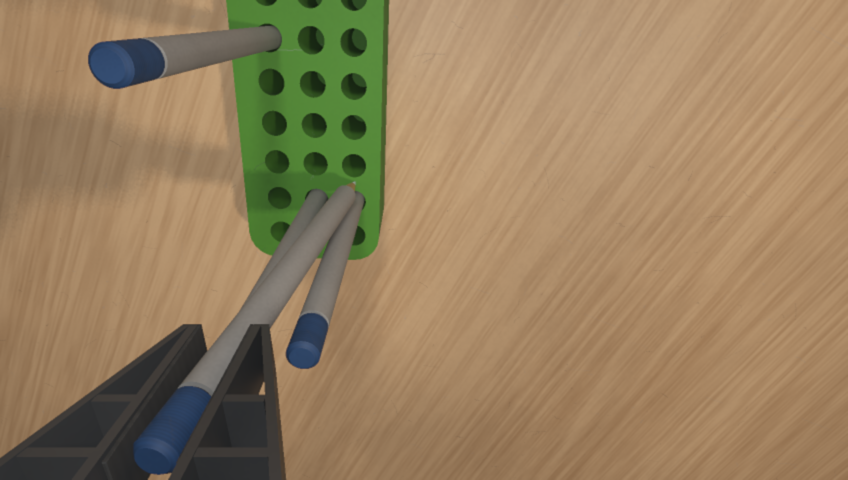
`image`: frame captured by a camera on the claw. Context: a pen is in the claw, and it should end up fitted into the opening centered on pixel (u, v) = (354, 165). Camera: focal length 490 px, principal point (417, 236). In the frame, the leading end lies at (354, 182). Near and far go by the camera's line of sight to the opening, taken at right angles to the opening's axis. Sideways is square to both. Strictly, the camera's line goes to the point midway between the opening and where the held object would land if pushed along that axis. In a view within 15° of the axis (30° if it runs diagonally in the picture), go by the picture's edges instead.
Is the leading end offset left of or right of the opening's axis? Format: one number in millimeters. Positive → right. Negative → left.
2.5
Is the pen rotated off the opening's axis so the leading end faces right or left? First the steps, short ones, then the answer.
Leading end at (354, 182)
50 mm back along its center line: (314, 238)
If it were straight, that would be at (334, 238)
The difference has a component of 18.7 px left
At about 3.57 px/mm, that's 18.7 / 3.57 = 5.2 mm
Its back end leans asin(5.2 / 50) = 6° that way, so its leading end points right
Answer: right
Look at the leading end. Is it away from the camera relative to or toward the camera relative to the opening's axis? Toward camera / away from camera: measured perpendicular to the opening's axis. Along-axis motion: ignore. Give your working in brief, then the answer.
Leading end at (354, 182), opening at (354, 165)
Gap along the axis ≈ 0.2 mm
Pushed straight in, it lands at (354, 182)
Its miss has a component of 15.0 px away from the camera
Scale that way ≈ 2.54 px/mm
Offset = 15.0 / 2.54 = 5.9 mm
Answer: away
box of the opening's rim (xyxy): [341, 153, 366, 177]
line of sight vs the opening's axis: 18°
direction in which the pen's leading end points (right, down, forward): [0.12, -0.42, 0.90]
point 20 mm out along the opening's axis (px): (346, 182)
